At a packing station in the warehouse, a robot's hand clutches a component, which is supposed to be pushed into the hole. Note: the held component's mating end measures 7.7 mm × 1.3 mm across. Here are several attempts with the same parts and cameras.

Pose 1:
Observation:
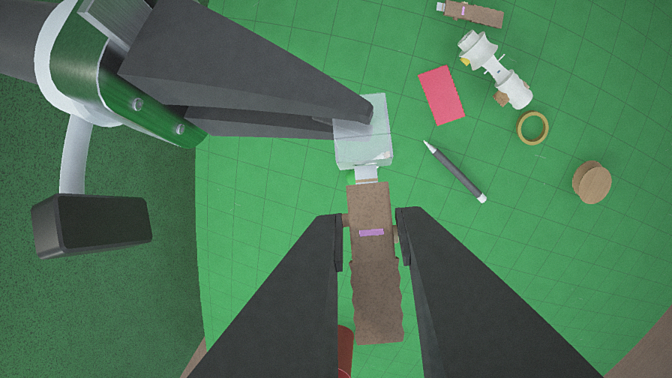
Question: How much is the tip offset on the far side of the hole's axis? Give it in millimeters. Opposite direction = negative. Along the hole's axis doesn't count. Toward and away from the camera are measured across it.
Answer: 0.0
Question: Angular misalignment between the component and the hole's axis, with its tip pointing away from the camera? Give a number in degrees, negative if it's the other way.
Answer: 0

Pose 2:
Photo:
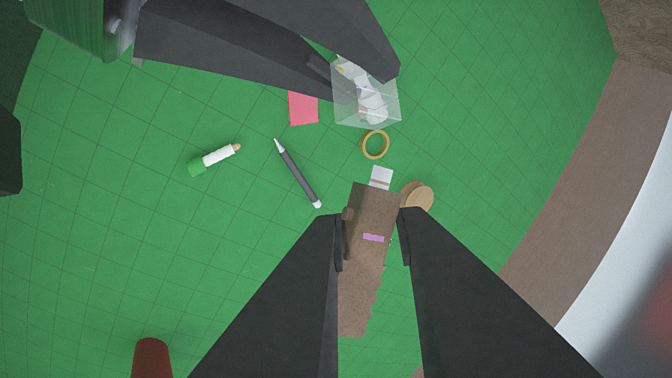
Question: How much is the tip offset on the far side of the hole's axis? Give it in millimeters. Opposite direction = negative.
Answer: 4.2
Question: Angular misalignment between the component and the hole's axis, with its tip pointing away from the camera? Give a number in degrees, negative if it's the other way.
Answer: -7

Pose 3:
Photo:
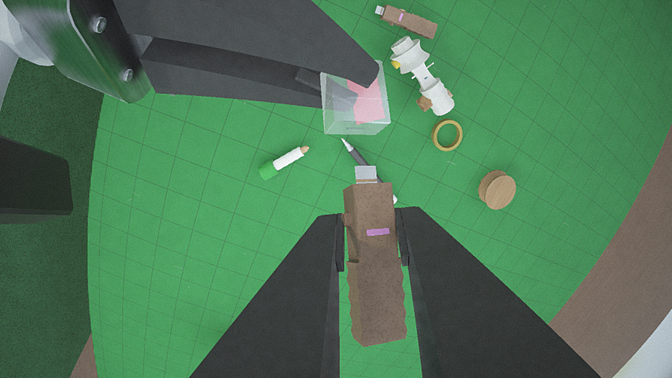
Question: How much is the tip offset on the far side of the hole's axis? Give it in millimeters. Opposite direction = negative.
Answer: 8.1
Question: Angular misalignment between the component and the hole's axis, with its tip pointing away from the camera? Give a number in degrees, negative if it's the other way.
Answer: 0

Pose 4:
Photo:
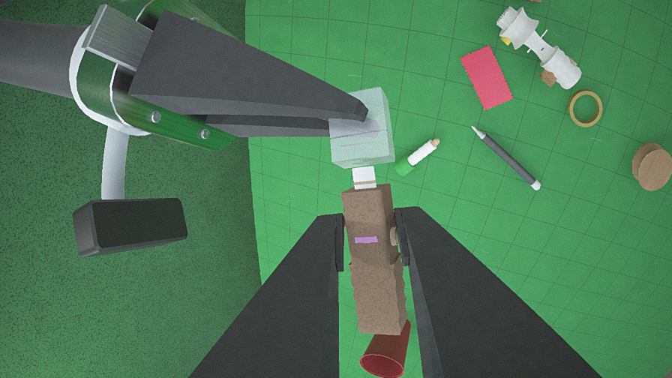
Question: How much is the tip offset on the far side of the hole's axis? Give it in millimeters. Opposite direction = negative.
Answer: -1.1
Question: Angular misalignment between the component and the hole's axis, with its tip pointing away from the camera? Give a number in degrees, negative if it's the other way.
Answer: -14

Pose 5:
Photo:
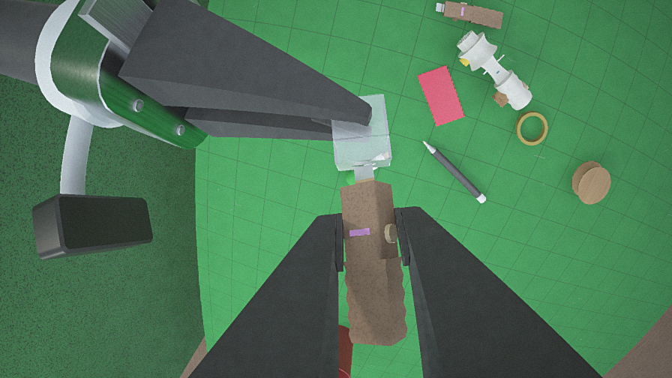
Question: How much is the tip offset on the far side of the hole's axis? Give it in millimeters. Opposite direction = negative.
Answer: -0.1
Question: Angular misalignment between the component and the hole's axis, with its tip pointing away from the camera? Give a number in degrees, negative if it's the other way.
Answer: 3

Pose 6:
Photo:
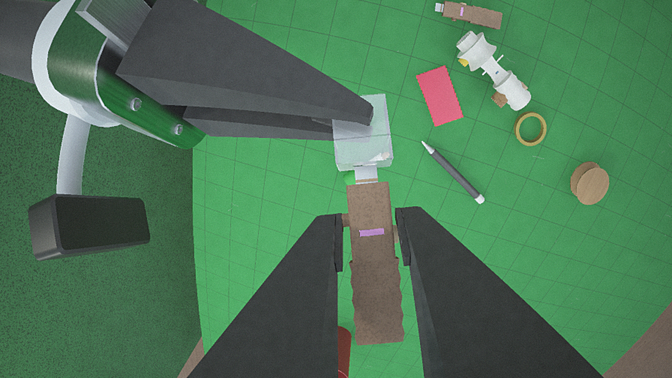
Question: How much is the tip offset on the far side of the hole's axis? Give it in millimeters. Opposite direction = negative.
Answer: 0.4
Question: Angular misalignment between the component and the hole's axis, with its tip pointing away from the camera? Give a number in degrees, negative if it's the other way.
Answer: 0
